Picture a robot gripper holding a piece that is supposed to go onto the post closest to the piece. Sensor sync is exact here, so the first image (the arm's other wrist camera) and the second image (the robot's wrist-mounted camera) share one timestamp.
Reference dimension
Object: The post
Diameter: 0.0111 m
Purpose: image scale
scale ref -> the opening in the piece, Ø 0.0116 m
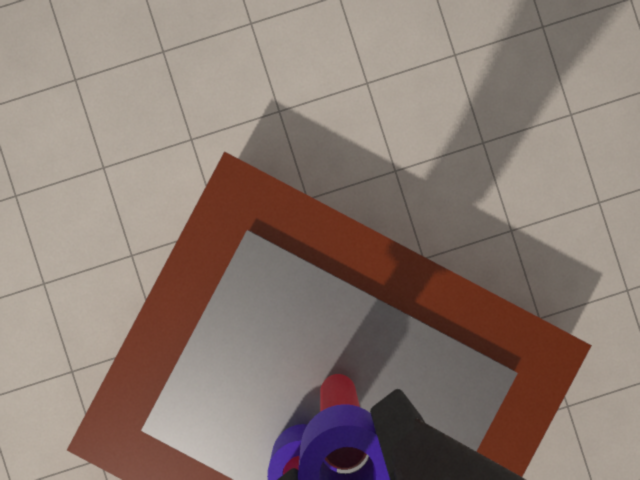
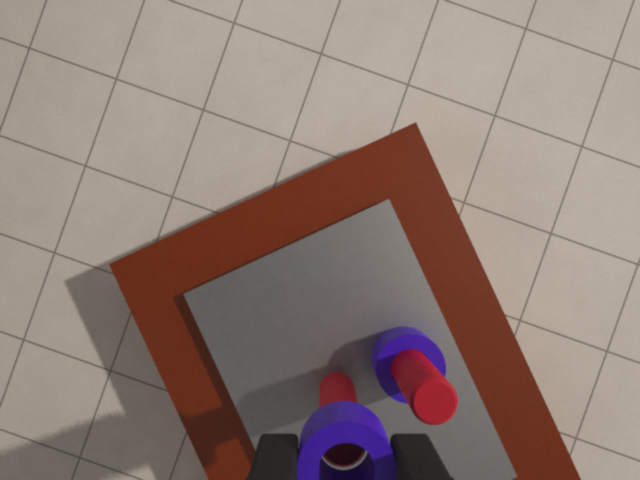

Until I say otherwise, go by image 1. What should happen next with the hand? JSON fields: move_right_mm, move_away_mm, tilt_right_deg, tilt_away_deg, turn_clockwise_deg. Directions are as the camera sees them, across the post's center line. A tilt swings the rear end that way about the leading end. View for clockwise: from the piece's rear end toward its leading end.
{"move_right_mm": 0.0, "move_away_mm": -0.1, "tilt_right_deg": 0, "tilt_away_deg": 0, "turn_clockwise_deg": 0}
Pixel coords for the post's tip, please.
(344, 447)
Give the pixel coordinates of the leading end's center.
(344, 448)
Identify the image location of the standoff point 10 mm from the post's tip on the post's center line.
(346, 466)
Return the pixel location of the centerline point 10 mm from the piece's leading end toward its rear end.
(346, 467)
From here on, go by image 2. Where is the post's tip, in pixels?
(343, 444)
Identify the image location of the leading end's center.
(343, 444)
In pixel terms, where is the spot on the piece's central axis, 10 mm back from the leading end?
(345, 463)
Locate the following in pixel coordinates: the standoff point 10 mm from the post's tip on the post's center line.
(345, 463)
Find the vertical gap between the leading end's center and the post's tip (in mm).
0.2
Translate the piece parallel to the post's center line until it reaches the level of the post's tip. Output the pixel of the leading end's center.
(343, 444)
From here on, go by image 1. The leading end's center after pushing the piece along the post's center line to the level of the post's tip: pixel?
(344, 447)
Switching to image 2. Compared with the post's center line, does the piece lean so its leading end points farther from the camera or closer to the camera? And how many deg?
0°
